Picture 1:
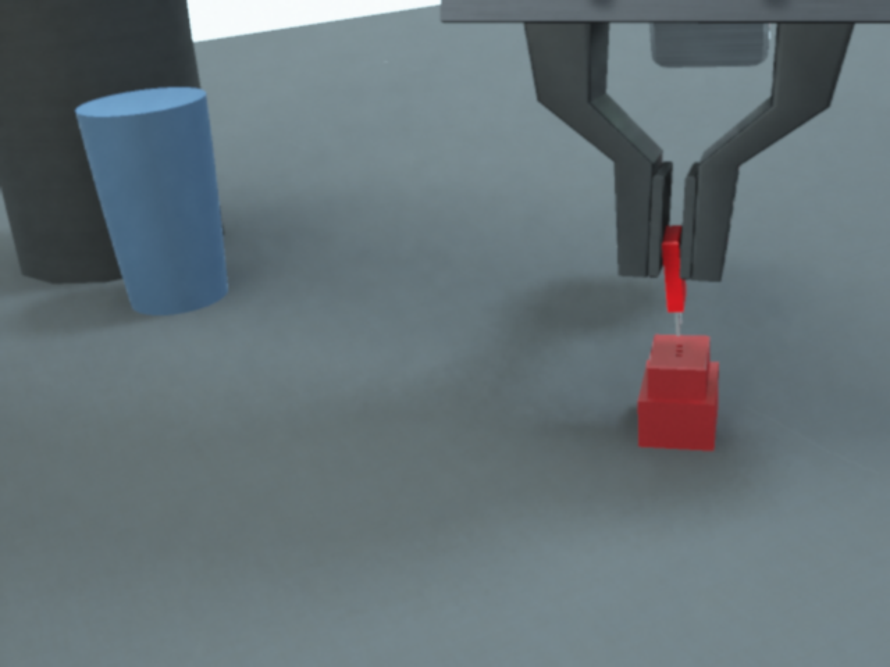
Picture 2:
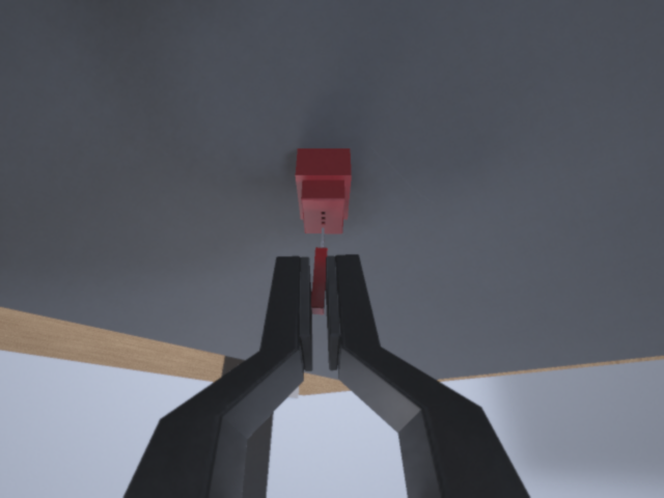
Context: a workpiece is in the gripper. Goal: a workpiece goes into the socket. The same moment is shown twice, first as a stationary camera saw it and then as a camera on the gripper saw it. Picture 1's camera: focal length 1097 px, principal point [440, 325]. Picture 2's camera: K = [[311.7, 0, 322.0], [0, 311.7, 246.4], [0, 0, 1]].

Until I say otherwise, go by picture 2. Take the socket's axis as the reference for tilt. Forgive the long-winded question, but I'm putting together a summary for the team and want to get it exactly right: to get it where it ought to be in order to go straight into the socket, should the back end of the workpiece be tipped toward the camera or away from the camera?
Toward

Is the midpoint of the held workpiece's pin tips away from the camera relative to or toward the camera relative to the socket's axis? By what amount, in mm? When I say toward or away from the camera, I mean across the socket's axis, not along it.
0.0 mm
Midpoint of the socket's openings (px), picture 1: [679, 350]
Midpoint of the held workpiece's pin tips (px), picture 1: [679, 329]
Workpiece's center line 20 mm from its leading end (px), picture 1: [673, 252]
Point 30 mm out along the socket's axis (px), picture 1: [678, 227]
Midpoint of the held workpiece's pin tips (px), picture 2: [323, 232]
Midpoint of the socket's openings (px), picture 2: [323, 218]
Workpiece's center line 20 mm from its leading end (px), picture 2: [318, 295]
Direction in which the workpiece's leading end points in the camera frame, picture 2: [0.06, -0.91, 0.41]
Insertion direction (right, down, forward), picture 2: [0.02, -0.85, 0.53]
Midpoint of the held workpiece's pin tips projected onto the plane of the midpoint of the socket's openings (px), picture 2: [323, 218]
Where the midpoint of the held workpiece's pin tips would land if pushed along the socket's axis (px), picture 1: [679, 350]
